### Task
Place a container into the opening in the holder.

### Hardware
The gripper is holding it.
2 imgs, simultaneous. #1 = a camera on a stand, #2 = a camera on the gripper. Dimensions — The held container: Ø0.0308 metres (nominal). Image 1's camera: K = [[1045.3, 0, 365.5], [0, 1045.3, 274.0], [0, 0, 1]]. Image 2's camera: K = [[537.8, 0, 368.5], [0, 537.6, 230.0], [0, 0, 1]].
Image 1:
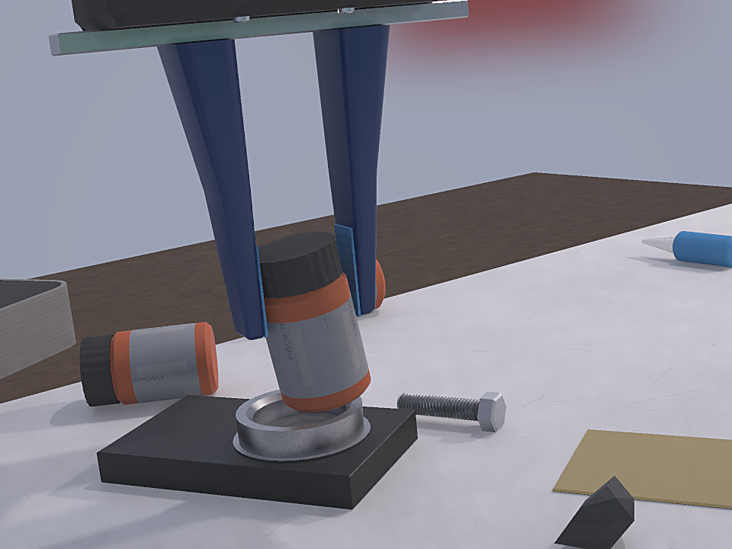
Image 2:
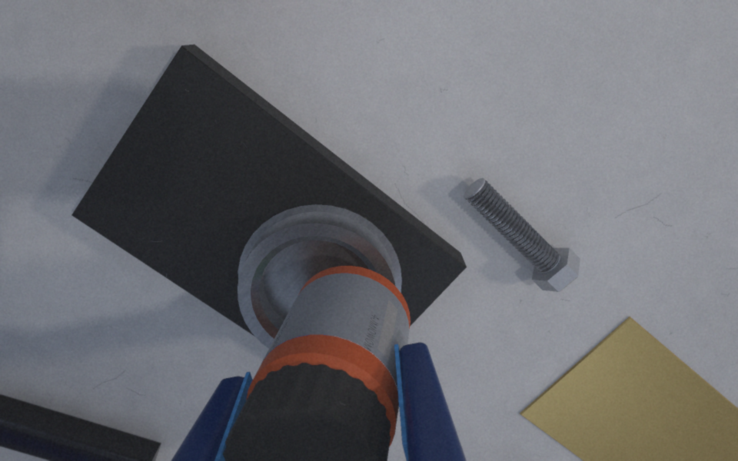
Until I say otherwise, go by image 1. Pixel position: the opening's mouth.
(298, 406)

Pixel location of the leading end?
(328, 393)

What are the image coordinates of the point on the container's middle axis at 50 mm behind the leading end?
(292, 255)

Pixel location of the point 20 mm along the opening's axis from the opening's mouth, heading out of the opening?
(292, 350)

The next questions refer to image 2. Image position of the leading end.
(353, 313)

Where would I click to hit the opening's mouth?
(317, 297)

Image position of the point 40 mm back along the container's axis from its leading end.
(318, 419)

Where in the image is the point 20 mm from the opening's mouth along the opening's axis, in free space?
(309, 337)

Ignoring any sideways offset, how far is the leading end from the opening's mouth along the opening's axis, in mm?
4 mm

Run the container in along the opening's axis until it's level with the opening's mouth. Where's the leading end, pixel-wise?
(353, 307)

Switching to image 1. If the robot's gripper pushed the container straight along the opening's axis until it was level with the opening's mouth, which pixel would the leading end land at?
(329, 404)

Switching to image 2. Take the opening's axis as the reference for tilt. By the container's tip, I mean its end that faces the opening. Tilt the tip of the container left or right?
Left

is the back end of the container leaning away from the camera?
yes

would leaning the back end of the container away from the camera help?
no

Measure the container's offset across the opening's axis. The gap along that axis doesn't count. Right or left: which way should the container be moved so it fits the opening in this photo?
left

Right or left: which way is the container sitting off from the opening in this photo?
right

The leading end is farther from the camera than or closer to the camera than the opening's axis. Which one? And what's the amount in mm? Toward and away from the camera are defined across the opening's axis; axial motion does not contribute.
Farther, 2 mm

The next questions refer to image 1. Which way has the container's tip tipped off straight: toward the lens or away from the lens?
Away from the lens, by 4°.

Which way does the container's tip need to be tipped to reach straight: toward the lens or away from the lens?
Toward the lens, by 4°.

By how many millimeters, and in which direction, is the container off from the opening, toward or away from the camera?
1 mm toward the camera
